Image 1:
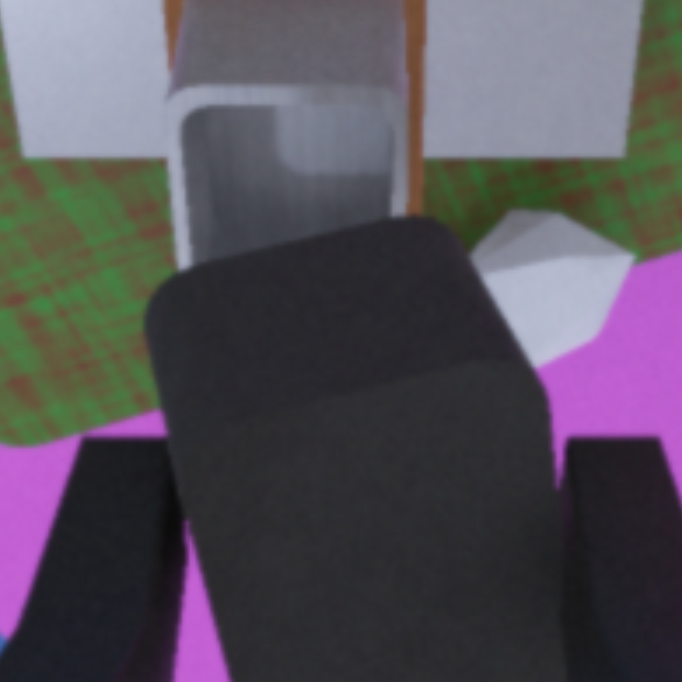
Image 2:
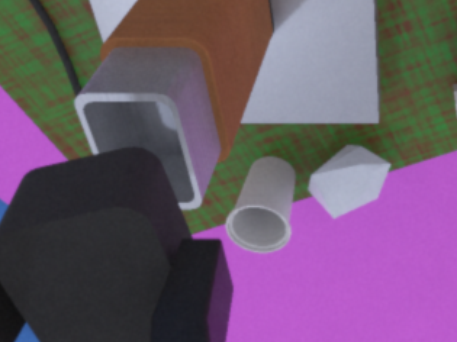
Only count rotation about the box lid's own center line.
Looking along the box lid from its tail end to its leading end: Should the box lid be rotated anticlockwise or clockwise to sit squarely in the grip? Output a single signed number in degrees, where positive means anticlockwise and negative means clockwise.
-8

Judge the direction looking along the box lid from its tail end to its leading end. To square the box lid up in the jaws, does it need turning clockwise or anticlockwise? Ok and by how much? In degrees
Clockwise, 8 degrees

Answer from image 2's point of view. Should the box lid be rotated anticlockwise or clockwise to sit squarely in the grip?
Clockwise
